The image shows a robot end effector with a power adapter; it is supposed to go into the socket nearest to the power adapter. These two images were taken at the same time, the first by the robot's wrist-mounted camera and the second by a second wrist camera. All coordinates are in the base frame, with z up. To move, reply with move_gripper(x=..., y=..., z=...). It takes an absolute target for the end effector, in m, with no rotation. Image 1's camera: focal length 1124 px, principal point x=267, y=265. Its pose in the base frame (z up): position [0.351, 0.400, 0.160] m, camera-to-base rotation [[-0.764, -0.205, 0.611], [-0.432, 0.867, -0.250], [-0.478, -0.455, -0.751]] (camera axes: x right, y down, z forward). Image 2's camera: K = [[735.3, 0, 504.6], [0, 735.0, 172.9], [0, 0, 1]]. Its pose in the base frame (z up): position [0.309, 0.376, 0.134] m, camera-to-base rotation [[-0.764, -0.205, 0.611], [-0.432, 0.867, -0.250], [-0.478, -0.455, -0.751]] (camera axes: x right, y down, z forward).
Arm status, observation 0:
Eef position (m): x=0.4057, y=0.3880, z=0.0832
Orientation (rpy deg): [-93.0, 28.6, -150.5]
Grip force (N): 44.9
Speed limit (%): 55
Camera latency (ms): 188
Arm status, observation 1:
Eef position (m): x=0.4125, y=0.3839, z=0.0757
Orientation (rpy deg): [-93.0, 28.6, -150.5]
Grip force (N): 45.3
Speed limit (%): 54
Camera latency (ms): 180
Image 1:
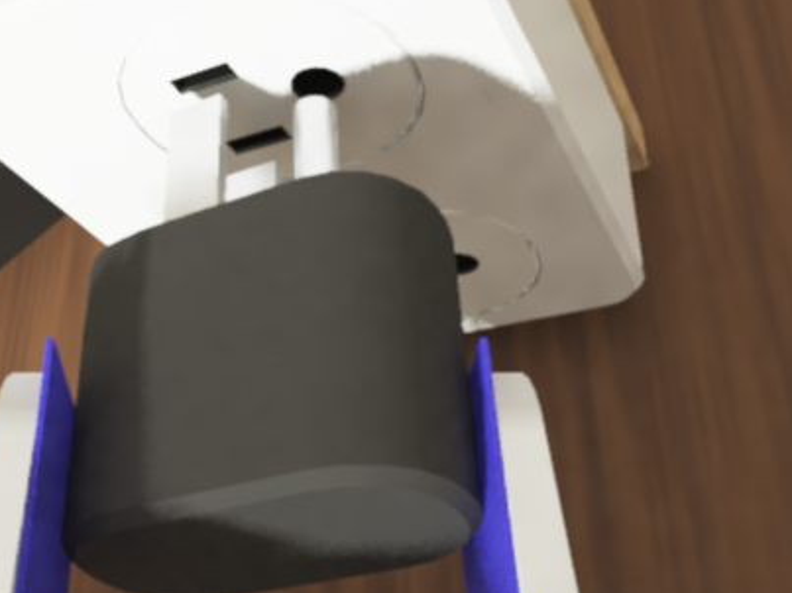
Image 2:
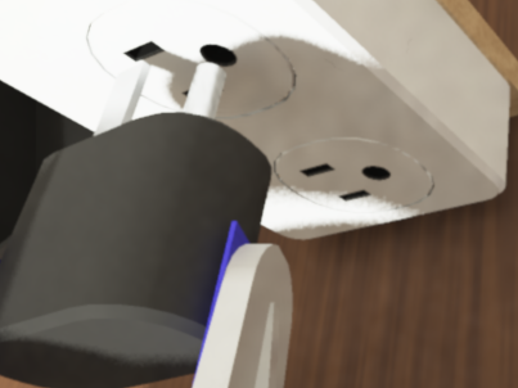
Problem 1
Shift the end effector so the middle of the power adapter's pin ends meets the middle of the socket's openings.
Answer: move_gripper(x=0.4140, y=0.3805, z=0.0755)
